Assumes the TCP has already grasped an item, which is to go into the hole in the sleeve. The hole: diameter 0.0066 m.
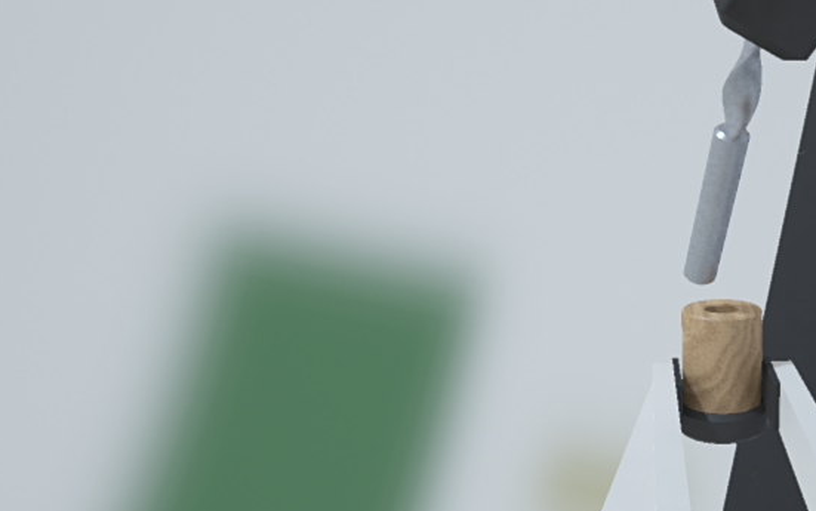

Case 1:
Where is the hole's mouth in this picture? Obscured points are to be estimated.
(721, 308)

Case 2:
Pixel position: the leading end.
(699, 276)

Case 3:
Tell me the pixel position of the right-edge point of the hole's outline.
(739, 308)

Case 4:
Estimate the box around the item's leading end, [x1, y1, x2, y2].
[686, 268, 712, 285]

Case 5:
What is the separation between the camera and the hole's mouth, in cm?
17.4 cm

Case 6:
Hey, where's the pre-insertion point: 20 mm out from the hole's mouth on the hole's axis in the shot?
(722, 203)

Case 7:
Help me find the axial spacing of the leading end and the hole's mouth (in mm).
6.4

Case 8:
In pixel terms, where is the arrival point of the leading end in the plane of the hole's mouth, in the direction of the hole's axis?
(699, 309)

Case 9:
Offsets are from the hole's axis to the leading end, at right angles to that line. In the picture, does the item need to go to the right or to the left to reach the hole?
It needs to go to the right.

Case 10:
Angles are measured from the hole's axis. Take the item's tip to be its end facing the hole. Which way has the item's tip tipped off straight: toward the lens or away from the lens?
Away from the lens, by 25°.

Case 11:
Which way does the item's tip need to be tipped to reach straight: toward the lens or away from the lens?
Toward the lens, by 25°.

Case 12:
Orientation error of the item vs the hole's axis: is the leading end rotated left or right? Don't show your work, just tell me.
Left
